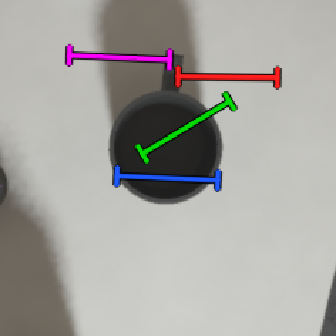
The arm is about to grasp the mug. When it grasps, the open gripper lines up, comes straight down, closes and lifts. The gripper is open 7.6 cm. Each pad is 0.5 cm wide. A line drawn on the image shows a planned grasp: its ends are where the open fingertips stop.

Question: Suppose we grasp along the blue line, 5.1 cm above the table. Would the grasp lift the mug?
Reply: No.
